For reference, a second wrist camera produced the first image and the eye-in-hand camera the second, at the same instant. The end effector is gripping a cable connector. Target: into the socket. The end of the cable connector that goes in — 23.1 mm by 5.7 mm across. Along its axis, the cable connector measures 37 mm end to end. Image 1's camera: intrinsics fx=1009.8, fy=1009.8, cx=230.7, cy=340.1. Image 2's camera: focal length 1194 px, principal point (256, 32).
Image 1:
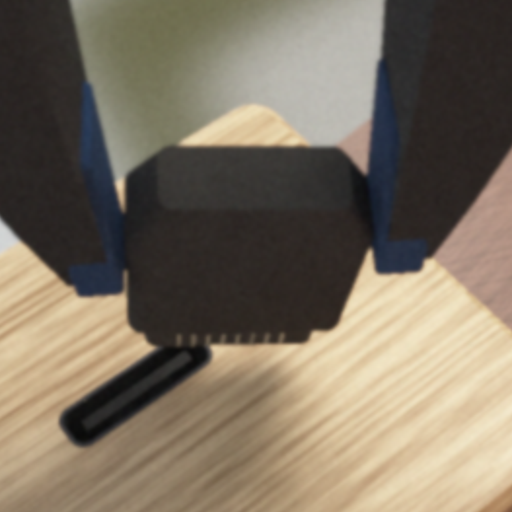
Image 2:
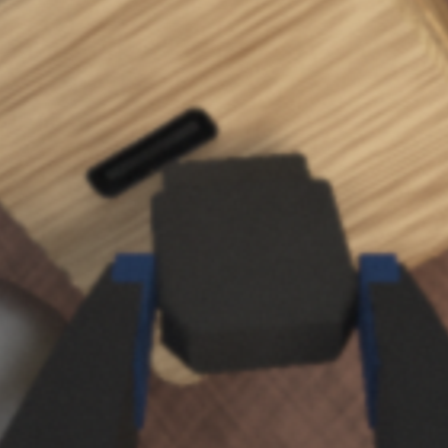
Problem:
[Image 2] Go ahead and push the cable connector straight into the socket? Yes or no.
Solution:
No. Swing the cable connector's tail end 8 degrees left and 5 degrees toward the camera, pivoting on its tip. Turn it 34 degrees counterclockwise, as seen from its tail end. Move the cable connector 14 mm left and 4 mm away from the camera. Then slide it straight in.
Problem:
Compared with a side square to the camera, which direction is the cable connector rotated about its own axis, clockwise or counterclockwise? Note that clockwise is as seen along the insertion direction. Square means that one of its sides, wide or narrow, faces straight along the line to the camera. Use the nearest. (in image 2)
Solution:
Clockwise
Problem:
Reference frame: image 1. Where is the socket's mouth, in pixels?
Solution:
(136, 387)
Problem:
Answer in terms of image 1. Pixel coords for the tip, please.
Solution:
(227, 327)
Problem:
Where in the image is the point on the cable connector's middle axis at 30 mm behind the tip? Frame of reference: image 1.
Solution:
(248, 214)
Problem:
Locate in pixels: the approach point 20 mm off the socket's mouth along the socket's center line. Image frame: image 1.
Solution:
(115, 315)
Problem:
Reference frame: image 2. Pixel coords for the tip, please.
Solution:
(234, 170)
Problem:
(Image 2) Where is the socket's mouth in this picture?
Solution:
(151, 153)
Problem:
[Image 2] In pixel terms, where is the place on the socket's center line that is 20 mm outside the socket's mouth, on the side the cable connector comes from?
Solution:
(141, 224)
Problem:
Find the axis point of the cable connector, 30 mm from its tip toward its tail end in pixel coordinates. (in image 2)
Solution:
(259, 307)
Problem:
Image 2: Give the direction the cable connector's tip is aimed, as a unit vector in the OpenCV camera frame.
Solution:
[-0.13, -0.53, 0.84]
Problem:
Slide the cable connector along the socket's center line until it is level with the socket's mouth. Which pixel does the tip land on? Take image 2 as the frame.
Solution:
(235, 137)
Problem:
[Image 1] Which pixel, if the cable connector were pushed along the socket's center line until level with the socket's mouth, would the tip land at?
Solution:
(231, 361)
